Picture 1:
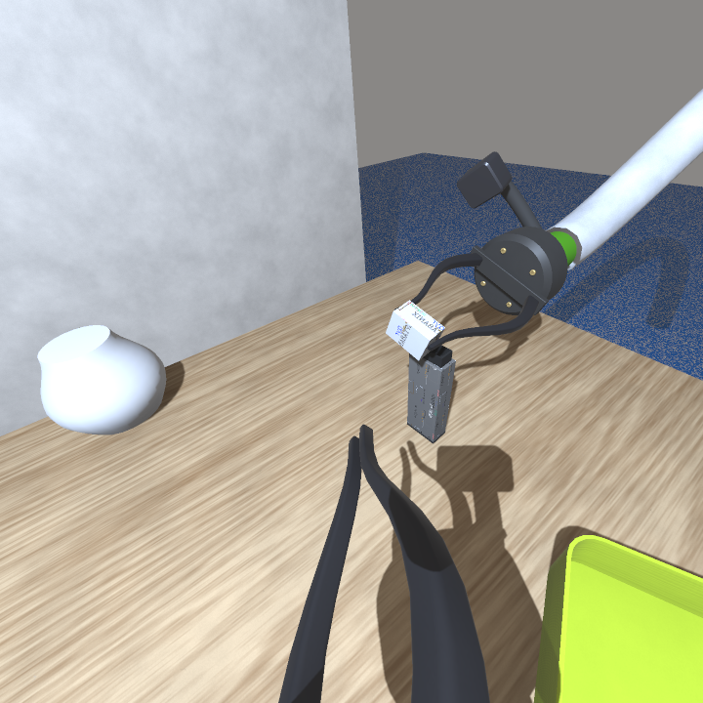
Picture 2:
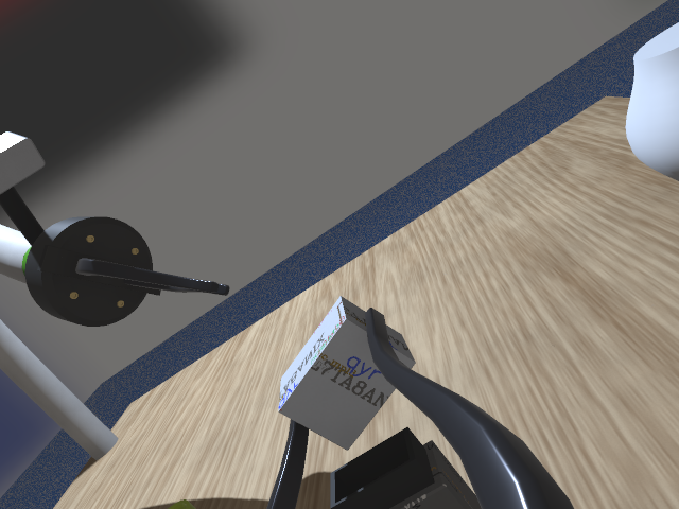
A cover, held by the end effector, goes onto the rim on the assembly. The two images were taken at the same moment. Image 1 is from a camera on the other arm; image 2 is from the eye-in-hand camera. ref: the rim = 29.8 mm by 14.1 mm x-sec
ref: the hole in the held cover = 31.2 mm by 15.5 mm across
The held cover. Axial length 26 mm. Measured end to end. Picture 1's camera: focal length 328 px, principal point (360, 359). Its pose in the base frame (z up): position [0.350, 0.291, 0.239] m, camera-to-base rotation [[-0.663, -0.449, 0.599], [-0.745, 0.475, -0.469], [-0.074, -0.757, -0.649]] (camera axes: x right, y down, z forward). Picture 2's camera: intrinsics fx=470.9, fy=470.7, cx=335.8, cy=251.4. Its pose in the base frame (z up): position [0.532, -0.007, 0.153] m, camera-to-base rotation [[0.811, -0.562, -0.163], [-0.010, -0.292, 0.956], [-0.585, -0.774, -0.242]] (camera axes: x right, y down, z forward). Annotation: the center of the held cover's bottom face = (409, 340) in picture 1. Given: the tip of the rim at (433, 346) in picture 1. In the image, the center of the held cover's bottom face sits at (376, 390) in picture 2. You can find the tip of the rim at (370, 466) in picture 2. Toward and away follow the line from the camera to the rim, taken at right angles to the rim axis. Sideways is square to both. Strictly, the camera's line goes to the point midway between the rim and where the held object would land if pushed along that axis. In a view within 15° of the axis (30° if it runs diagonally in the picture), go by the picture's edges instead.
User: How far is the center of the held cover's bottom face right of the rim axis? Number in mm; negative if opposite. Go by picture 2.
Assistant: 16.5

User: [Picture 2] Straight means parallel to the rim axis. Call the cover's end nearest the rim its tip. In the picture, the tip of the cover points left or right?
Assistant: right

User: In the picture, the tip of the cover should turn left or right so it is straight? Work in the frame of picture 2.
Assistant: left

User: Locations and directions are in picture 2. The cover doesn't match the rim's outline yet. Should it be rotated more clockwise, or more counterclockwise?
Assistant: It should be rotated more clockwise.

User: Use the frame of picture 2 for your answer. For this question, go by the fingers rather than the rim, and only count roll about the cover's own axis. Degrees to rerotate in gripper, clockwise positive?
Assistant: +7°

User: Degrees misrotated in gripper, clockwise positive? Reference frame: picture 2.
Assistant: -7°

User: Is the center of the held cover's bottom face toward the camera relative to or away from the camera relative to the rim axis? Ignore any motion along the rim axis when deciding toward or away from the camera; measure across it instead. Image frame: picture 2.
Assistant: Away

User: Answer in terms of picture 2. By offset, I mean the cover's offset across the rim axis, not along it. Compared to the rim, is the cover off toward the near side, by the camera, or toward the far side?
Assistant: Toward the far side, 12.4 mm.

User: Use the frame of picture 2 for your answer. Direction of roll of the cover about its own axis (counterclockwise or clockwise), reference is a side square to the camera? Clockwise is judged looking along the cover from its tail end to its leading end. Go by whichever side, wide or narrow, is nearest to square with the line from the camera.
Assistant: Clockwise

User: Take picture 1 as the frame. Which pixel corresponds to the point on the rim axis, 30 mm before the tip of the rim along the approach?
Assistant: (435, 317)

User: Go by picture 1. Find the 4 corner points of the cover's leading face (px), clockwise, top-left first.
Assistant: (385, 333), (400, 322), (433, 348), (418, 361)

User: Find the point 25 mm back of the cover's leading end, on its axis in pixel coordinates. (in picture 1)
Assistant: (418, 320)

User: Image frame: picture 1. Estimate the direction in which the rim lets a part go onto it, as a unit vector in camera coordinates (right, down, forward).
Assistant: [0.07, 0.76, 0.65]

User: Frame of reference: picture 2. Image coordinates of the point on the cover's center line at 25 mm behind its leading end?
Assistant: (313, 352)

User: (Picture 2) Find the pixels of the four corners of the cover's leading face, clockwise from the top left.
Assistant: (402, 335), (416, 362), (348, 451), (342, 413)

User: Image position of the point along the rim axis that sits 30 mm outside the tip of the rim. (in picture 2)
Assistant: (310, 396)

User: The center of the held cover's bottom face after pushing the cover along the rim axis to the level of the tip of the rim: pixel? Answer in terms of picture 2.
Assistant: (394, 412)

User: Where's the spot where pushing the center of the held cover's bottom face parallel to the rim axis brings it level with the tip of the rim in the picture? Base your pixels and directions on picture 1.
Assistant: (409, 350)

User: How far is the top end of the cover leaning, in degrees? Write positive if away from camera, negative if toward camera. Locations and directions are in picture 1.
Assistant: -11°

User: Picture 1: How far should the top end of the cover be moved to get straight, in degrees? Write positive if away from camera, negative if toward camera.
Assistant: +11°
